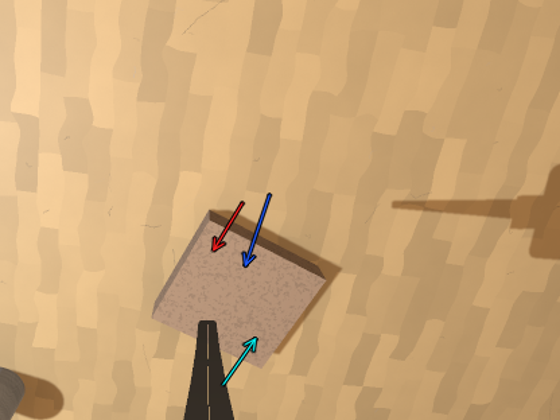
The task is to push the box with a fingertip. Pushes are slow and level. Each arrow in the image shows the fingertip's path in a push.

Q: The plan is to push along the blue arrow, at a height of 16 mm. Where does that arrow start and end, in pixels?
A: From [269, 194] to [245, 265]

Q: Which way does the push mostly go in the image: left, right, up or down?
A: down

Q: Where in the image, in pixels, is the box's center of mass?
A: [236, 291]

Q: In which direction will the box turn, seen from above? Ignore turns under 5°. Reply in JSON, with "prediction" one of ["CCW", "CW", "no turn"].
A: {"prediction": "no turn"}
